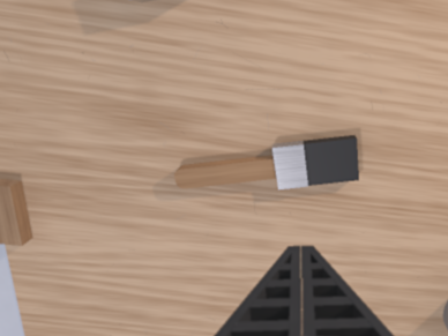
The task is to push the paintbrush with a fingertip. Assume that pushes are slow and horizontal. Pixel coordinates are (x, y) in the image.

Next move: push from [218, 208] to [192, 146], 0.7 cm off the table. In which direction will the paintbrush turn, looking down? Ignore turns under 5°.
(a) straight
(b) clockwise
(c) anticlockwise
b
